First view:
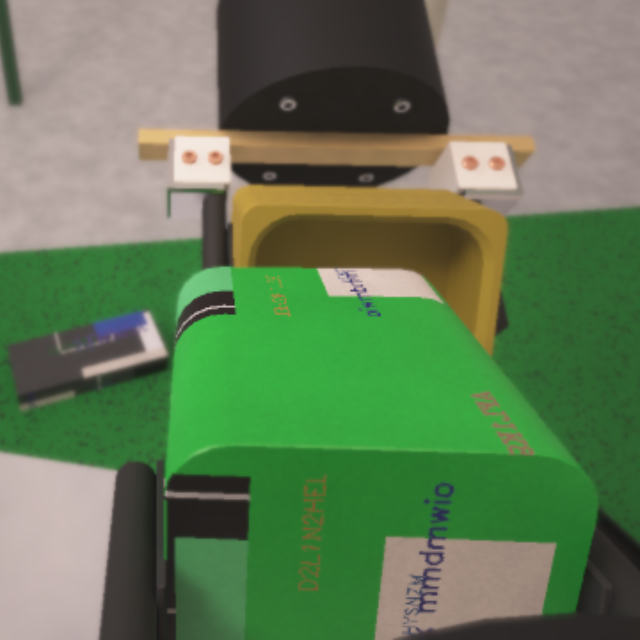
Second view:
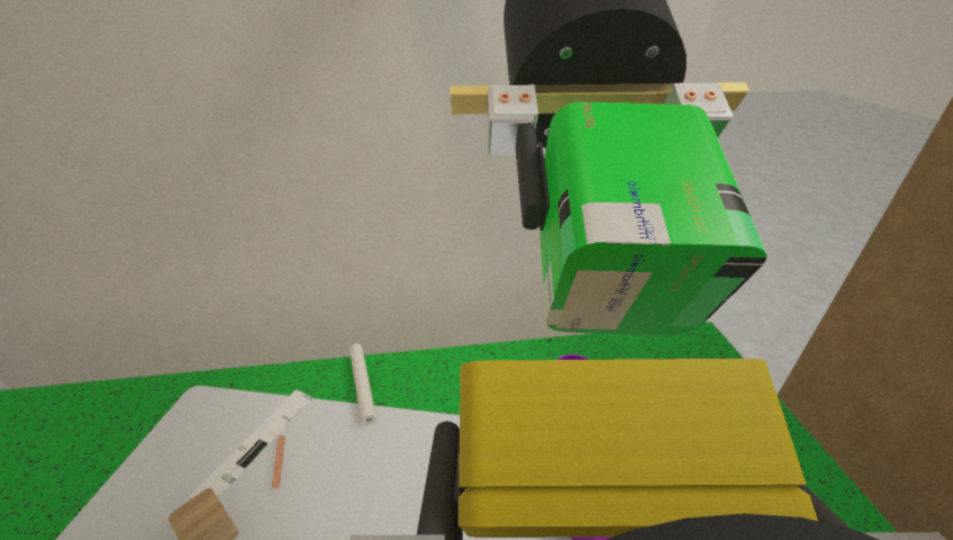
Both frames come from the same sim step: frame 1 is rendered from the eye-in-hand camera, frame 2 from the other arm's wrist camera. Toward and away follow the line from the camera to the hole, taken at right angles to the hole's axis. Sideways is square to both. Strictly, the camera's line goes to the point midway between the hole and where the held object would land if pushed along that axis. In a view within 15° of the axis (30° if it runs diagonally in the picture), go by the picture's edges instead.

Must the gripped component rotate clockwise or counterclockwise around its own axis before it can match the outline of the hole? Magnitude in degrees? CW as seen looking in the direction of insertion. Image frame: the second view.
1° clockwise
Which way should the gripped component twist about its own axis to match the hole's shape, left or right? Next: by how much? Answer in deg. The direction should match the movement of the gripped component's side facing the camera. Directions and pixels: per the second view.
1° left
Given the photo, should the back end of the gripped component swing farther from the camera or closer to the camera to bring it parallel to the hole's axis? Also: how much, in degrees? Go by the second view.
6° closer
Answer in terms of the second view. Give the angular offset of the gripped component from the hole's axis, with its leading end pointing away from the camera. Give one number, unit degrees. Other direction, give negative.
-6
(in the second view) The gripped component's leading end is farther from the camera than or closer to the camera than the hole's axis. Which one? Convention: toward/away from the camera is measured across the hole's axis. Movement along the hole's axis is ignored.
farther
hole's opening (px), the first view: (364, 332)
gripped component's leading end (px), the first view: (301, 383)
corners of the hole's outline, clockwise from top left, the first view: (258, 220), (491, 226), (465, 437), (247, 430)
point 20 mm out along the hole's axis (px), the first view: (388, 364)
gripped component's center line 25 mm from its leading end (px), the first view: (321, 455)
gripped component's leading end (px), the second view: (641, 296)
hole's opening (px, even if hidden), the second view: (584, 393)
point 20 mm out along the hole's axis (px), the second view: (576, 326)
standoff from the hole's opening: 2.97 cm
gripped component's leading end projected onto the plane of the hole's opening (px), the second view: (661, 393)
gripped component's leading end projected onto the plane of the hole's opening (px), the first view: (281, 332)
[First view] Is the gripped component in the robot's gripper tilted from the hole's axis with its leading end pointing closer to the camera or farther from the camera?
closer
